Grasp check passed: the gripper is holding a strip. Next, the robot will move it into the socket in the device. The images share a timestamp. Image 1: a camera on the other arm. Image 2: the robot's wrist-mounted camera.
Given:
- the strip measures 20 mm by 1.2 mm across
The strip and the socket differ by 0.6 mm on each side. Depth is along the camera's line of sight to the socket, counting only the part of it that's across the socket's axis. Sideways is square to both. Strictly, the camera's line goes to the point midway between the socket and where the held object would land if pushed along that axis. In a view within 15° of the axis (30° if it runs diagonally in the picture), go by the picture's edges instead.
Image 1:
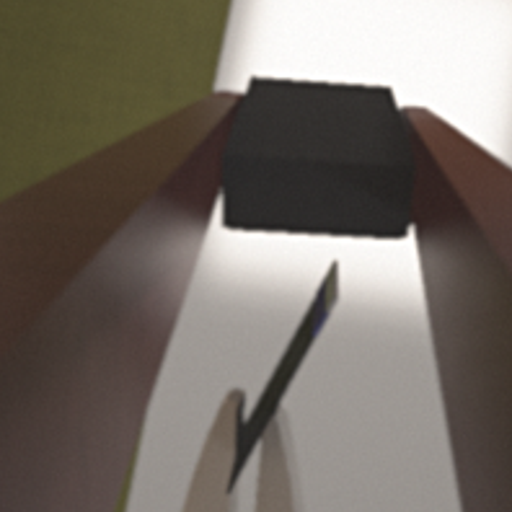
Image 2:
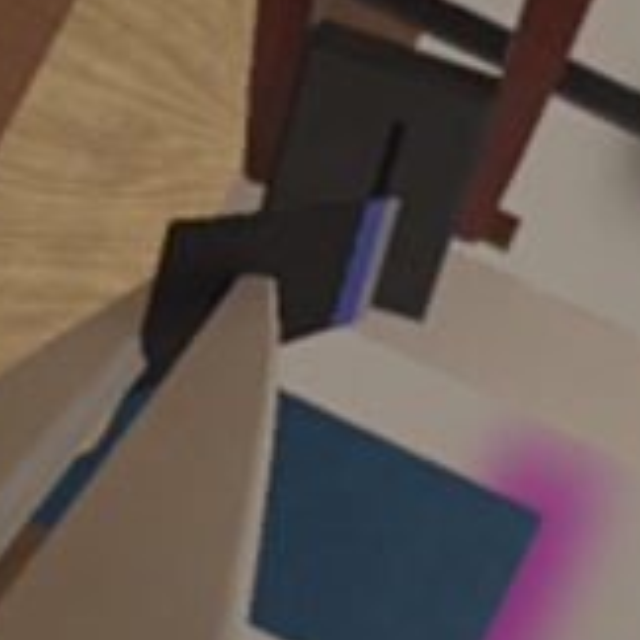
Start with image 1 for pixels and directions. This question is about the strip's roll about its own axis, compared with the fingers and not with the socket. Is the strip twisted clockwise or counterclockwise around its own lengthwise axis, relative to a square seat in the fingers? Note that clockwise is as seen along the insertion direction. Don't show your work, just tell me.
Clockwise
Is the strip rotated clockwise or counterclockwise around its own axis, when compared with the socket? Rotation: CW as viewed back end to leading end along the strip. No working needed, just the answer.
Counterclockwise
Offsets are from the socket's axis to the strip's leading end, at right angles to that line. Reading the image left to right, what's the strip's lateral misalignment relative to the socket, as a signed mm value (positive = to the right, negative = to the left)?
+3.9 mm
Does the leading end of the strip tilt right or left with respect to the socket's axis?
Right
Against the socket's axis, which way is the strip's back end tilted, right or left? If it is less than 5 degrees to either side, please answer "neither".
Left
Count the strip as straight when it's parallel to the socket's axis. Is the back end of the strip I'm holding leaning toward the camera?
Yes.
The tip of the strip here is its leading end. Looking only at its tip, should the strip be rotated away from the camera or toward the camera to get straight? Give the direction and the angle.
Toward the camera, 11°
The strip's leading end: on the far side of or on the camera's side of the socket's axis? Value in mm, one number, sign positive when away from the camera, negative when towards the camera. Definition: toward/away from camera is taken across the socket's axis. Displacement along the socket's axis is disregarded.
4.9
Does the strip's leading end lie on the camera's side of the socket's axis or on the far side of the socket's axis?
Far side
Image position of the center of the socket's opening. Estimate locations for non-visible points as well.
[325, 191]
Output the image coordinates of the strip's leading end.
[336, 276]
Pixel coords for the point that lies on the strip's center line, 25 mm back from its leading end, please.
[286, 368]
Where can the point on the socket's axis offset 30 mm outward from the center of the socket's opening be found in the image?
[315, 312]
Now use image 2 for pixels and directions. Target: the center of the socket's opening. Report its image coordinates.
[382, 176]
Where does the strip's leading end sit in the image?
[379, 258]
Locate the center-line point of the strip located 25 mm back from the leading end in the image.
[288, 278]
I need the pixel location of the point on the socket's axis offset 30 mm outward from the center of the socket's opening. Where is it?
[353, 239]
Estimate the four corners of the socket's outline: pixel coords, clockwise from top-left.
[393, 119], [406, 123], [372, 232], [359, 228]
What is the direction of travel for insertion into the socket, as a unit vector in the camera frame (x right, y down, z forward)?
[-0.03, -0.34, 0.94]
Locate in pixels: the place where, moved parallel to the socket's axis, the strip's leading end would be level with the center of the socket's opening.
[398, 207]
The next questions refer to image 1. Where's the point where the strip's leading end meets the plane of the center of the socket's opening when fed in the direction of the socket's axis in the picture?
[345, 182]
